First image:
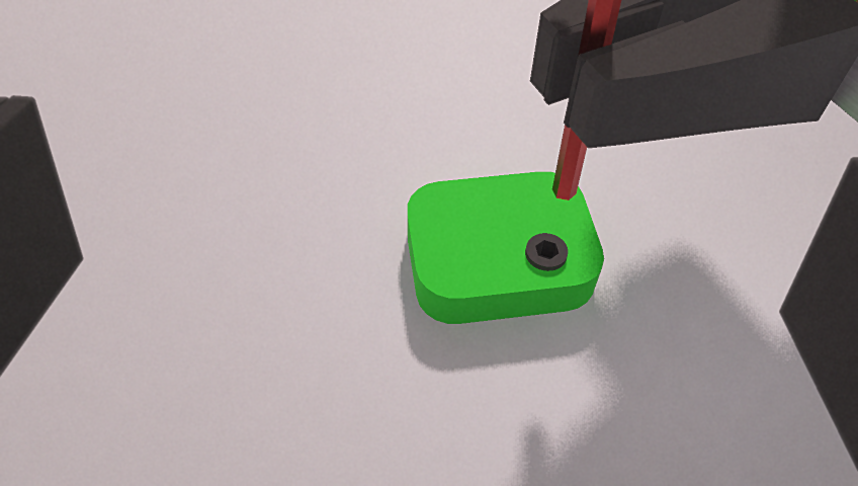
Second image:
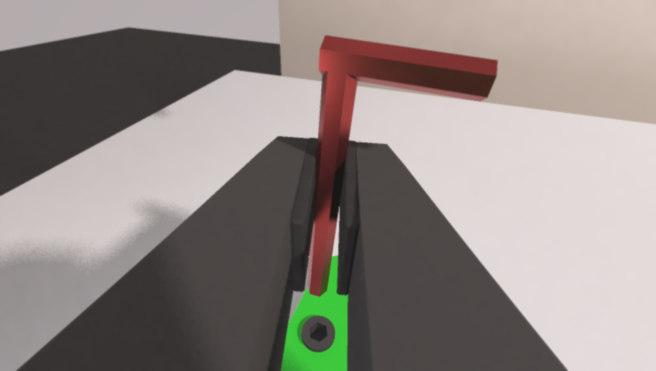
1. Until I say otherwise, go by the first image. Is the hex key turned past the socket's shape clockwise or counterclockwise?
counterclockwise

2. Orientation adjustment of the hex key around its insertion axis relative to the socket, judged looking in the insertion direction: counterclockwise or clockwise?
clockwise

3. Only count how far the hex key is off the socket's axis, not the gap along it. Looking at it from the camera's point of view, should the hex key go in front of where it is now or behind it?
behind

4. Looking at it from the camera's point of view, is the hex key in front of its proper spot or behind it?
front

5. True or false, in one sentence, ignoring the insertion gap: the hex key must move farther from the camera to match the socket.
True, it must move farther from the camera.

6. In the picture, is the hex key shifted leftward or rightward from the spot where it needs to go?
It's shifted rightward.

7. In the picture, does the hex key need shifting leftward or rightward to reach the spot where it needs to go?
It needs shifting leftward.

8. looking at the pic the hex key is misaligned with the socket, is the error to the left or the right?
to the right
